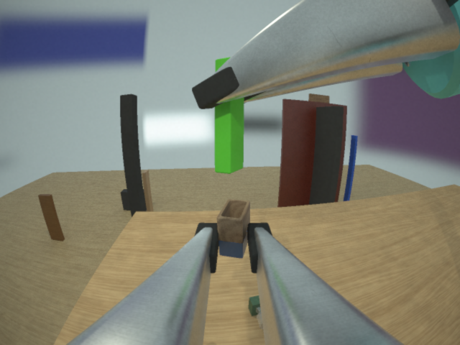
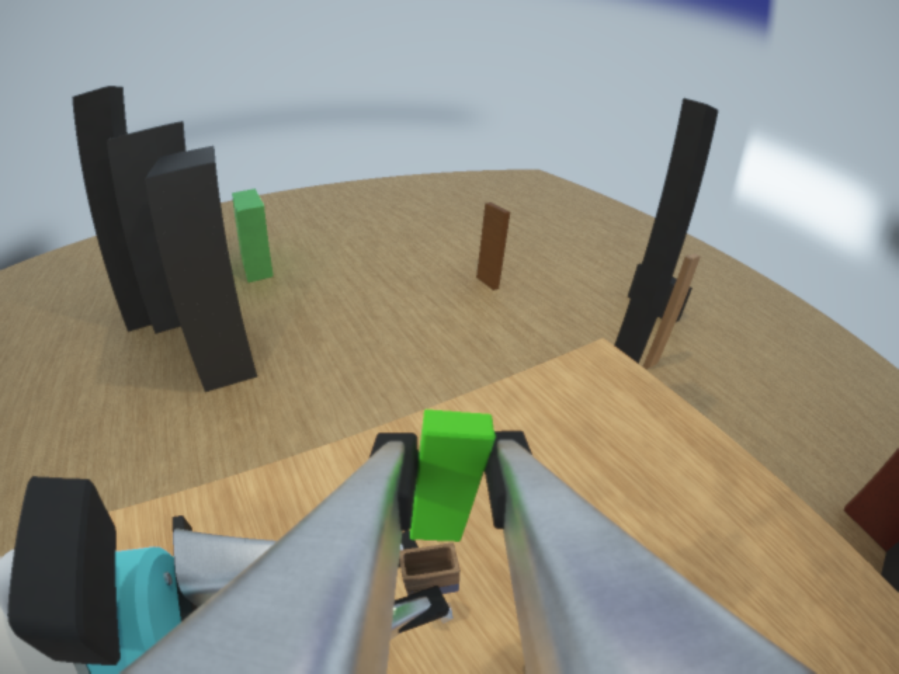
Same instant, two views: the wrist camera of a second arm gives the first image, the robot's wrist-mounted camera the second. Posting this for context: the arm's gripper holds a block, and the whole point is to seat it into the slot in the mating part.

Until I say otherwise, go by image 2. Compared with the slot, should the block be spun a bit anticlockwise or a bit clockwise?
anticlockwise
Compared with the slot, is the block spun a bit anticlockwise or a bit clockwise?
clockwise
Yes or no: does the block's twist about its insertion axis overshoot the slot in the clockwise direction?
Yes
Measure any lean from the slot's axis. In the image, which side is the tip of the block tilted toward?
Left
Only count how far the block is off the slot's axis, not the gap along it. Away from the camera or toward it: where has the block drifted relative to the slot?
Away from it
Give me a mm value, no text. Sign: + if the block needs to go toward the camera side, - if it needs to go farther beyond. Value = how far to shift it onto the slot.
3.2
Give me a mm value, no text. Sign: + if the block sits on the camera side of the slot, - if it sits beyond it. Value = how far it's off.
-3.2
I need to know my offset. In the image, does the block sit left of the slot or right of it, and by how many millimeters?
Right of it, 3.2 mm
